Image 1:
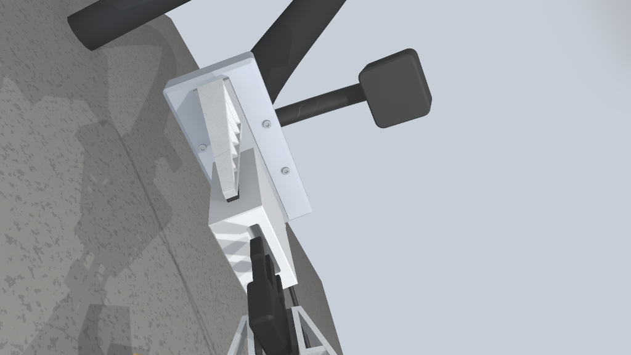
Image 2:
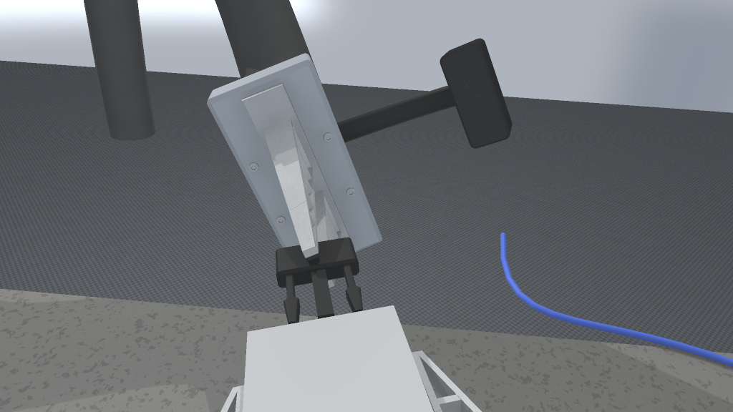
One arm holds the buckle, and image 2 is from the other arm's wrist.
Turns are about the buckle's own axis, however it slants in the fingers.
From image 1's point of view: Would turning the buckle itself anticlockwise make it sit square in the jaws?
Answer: No
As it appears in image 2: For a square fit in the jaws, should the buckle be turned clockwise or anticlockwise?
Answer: Anticlockwise
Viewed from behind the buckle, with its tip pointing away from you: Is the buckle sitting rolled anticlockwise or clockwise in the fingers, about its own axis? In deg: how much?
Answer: 15° anticlockwise
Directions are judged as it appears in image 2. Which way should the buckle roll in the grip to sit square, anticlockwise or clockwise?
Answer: Anticlockwise
